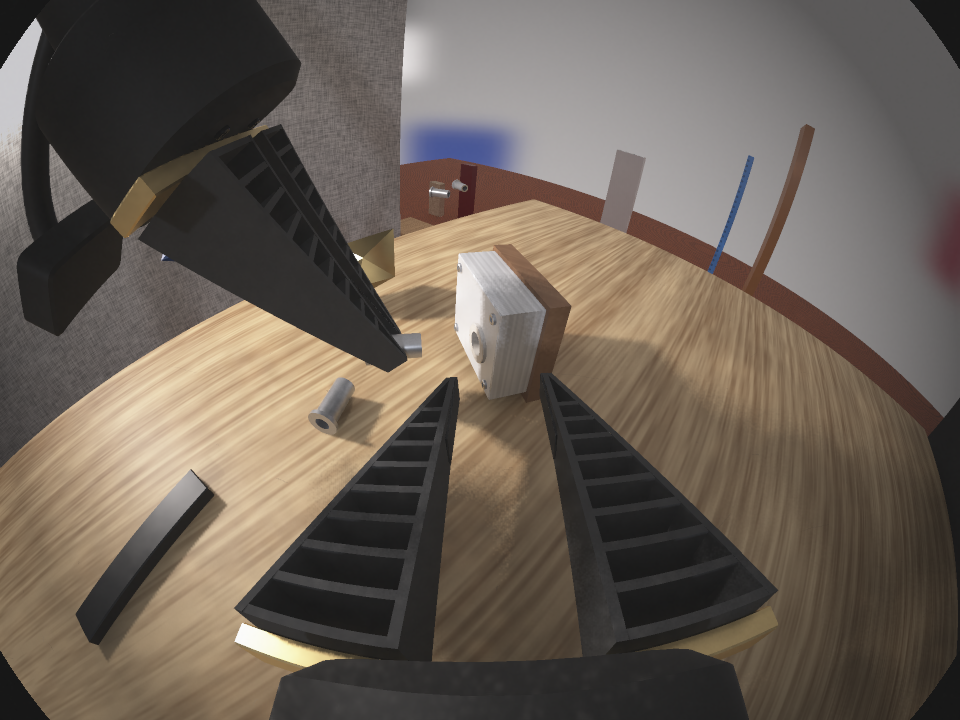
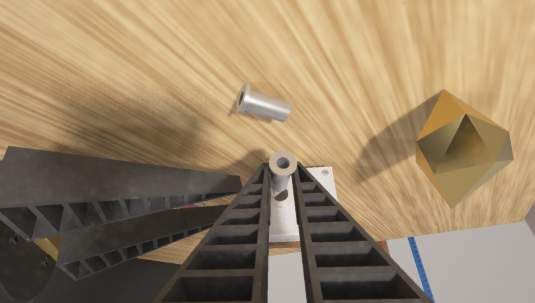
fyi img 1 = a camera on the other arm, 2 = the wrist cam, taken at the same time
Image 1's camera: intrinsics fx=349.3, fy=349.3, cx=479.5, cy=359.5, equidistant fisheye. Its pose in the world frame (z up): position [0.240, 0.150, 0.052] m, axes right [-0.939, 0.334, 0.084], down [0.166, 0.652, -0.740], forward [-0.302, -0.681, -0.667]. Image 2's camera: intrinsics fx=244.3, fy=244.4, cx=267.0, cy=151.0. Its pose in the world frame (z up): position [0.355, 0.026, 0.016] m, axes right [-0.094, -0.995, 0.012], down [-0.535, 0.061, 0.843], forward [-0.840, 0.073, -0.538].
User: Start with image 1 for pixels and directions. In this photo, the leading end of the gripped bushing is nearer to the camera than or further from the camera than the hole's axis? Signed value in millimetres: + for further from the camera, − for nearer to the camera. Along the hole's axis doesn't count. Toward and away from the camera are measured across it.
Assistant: -2.7
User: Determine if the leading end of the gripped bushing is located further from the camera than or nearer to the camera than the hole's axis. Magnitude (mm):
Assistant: nearer, 2.7 mm
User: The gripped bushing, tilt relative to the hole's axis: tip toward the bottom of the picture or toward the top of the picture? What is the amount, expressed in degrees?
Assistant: down, 5°
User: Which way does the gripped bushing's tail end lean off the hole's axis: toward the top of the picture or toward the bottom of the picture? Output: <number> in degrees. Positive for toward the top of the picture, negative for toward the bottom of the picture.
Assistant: 5
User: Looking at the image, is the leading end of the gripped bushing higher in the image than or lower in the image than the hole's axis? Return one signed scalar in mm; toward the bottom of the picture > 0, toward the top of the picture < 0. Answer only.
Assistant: -3.3
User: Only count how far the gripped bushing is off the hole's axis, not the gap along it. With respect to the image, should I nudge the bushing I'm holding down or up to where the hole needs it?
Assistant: down
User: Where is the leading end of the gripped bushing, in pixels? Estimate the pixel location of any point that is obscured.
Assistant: (421, 345)
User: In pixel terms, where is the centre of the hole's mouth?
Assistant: (475, 343)
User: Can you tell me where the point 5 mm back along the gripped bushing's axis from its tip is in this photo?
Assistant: (410, 345)
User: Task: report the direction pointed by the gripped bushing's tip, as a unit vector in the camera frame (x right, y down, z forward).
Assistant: [0.98, -0.07, 0.19]
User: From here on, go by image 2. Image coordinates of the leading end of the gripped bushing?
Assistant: (278, 183)
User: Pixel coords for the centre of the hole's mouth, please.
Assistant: (280, 193)
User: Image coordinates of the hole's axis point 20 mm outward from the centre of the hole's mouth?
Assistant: (278, 181)
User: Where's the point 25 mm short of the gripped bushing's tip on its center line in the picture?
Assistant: (283, 163)
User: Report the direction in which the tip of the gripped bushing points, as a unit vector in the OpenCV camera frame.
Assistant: [-0.06, 0.54, 0.84]
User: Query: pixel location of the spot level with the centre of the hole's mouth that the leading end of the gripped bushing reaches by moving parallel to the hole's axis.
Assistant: (280, 199)
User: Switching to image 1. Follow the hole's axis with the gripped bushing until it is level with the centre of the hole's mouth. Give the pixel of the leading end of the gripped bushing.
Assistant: (476, 336)
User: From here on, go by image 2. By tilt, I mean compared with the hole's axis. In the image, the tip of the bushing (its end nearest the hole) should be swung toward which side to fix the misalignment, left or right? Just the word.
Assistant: right
